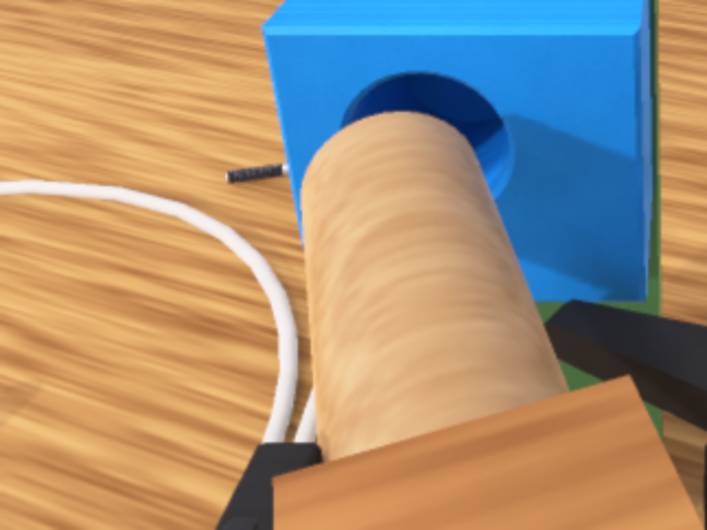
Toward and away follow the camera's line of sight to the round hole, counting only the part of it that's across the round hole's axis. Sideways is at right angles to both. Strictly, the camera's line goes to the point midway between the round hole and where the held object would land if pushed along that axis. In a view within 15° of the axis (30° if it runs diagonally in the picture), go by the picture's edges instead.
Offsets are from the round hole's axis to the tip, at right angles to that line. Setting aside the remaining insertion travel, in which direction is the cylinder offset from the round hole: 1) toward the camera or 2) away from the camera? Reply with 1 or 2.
1
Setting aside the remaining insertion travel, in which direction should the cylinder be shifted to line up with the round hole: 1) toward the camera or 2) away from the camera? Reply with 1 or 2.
2
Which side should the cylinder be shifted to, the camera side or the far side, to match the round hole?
The far side, 2.3 mm.
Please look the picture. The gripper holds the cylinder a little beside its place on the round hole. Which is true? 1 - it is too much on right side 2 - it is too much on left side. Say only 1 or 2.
2
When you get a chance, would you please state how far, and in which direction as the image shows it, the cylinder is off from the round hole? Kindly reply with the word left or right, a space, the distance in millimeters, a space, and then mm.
left 2.1 mm
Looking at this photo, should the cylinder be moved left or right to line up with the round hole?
It should be moved right.
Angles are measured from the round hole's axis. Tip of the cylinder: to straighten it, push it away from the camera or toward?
Toward
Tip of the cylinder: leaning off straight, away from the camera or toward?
Away
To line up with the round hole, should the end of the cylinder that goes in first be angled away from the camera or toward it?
toward
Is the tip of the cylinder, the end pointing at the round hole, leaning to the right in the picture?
No
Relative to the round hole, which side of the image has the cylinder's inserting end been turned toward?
Left
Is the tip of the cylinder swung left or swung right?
It's swung left.
